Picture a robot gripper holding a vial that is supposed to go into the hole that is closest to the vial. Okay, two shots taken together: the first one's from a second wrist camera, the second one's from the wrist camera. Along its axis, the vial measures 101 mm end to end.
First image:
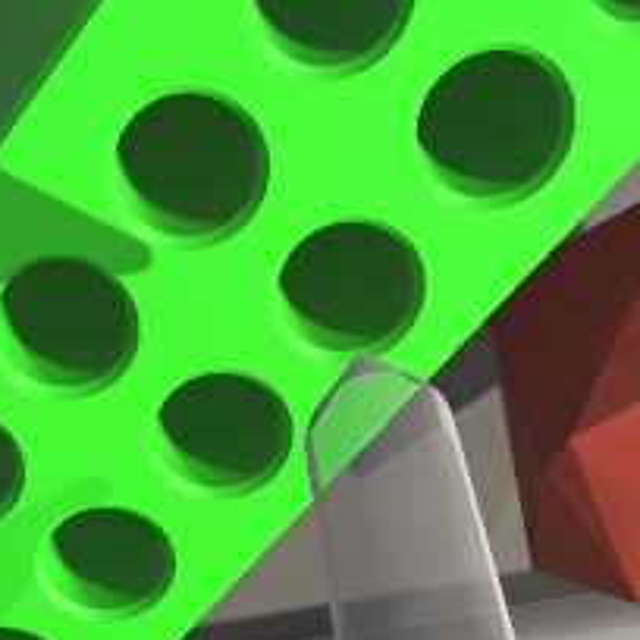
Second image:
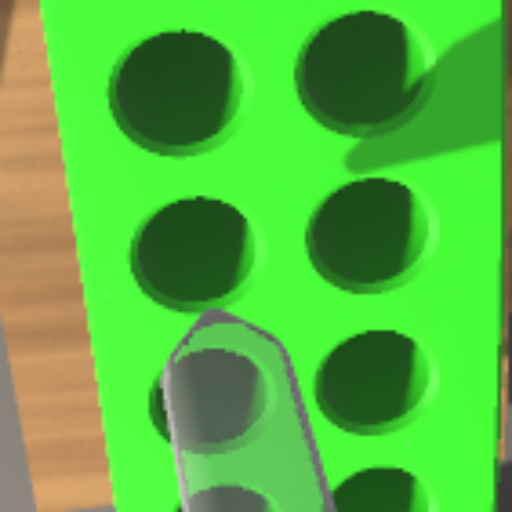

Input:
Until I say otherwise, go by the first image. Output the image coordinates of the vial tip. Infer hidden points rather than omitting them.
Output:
(364, 371)

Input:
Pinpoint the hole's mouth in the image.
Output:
(346, 292)

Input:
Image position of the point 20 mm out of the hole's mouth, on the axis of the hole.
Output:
(368, 388)

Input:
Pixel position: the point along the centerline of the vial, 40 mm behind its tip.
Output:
(417, 613)

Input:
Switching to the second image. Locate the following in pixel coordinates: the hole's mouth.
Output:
(198, 254)

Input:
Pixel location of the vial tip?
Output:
(214, 321)

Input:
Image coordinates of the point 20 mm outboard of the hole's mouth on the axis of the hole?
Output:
(217, 335)

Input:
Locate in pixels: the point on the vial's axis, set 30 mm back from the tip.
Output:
(249, 472)

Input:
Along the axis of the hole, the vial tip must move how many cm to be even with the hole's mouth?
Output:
1.7 cm

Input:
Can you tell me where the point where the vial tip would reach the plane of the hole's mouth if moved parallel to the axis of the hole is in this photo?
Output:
(198, 254)

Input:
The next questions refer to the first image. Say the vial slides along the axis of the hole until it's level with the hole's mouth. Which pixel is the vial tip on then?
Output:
(346, 292)

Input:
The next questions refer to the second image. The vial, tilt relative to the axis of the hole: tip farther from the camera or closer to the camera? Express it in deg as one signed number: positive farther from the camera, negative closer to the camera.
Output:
0

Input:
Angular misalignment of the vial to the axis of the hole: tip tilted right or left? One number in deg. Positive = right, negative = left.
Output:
0

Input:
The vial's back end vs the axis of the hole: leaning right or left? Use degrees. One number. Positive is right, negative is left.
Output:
0
